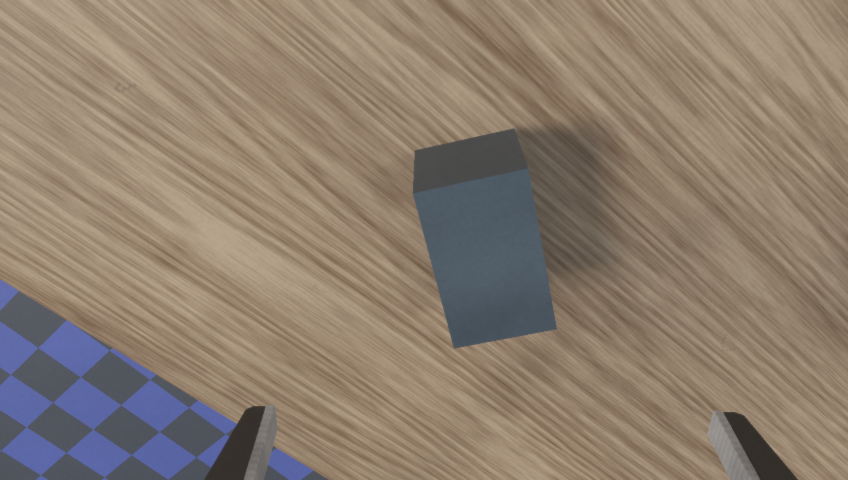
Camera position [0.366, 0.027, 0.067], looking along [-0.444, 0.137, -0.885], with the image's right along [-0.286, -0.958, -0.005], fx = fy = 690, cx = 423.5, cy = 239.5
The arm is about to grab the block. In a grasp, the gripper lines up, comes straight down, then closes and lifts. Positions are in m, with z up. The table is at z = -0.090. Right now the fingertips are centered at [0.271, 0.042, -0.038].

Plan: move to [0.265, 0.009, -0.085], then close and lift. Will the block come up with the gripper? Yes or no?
No

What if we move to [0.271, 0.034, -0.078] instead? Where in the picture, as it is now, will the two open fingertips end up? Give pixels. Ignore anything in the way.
[337, 298] and [684, 303]

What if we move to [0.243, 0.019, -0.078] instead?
[425, 370] and [752, 374]
